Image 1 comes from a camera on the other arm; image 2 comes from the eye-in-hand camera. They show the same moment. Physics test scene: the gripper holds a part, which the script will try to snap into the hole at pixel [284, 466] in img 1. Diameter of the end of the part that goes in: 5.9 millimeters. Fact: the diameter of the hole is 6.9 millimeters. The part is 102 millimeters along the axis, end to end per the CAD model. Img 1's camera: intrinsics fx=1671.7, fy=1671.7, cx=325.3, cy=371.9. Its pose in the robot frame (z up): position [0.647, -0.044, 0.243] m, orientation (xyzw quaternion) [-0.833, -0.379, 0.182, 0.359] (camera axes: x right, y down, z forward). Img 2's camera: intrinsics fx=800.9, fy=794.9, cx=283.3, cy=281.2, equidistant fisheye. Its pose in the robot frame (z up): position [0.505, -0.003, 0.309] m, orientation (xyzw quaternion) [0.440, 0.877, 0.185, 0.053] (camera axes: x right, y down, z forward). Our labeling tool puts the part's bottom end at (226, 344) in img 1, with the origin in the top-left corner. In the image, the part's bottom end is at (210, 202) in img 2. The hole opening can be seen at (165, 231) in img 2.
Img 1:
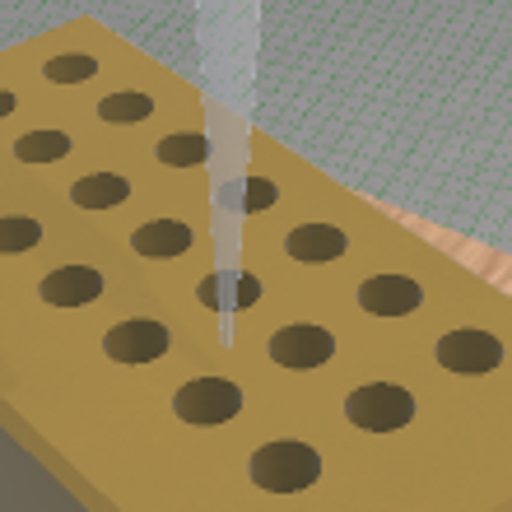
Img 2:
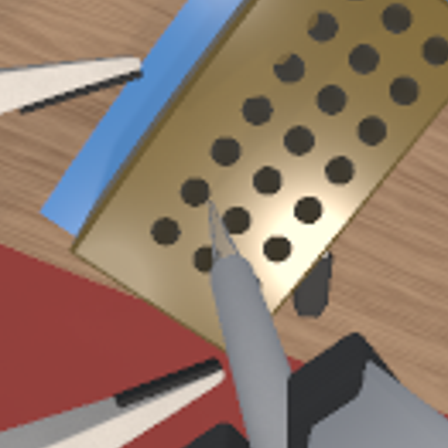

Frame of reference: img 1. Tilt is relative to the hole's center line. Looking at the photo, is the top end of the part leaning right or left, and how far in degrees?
Right, 5°
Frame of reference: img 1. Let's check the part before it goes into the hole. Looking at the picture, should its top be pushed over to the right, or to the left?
Left
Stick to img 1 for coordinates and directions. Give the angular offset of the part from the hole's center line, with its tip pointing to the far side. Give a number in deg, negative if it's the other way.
-5
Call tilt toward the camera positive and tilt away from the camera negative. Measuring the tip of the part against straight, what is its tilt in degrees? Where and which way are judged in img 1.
+5°
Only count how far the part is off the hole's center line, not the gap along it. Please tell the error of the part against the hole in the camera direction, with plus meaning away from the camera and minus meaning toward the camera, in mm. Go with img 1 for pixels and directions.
+12.5 mm
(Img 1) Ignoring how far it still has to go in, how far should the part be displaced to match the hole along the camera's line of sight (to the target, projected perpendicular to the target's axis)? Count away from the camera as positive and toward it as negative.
-12.5 mm
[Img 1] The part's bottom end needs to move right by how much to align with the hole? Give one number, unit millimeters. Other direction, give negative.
+4.5
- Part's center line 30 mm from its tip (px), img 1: (228, 58)
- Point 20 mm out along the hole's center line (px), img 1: (273, 300)
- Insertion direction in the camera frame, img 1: [0.03, 0.74, 0.68]
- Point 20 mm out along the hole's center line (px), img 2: (159, 261)
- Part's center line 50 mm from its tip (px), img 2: (239, 299)
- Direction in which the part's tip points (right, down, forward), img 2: [-0.18, -0.41, 0.89]
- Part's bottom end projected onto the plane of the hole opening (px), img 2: (210, 197)
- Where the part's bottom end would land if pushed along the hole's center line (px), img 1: (230, 378)
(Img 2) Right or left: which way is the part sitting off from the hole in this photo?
right
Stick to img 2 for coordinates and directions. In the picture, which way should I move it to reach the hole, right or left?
left
